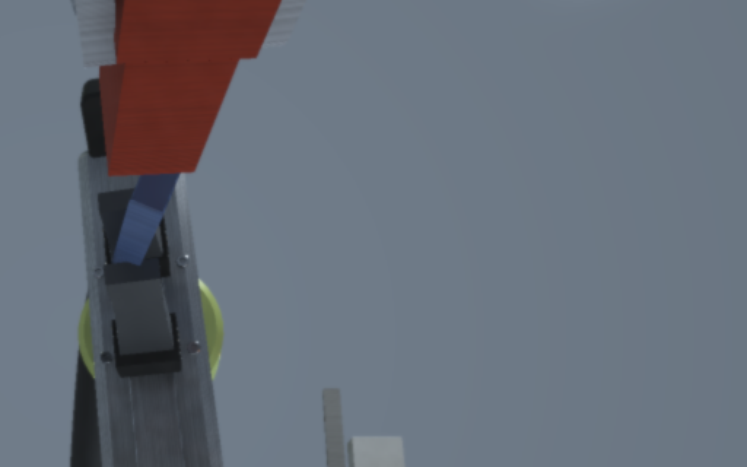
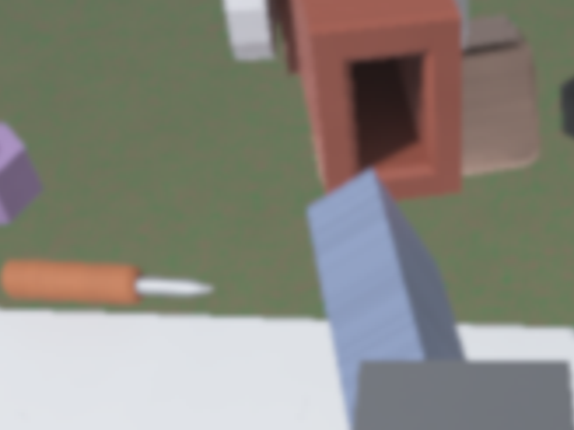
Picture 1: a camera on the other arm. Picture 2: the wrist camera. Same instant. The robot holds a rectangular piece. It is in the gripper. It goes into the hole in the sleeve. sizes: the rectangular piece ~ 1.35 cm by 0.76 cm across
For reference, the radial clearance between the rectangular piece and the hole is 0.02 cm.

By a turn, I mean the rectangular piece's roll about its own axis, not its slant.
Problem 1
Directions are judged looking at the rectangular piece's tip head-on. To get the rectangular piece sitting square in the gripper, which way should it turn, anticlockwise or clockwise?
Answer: anticlockwise
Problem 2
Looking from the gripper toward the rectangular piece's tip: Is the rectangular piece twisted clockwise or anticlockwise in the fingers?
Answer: anticlockwise
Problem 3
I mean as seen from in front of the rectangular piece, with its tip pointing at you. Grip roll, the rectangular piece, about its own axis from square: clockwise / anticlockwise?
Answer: clockwise
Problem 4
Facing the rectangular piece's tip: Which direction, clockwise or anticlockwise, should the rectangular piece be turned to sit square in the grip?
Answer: anticlockwise
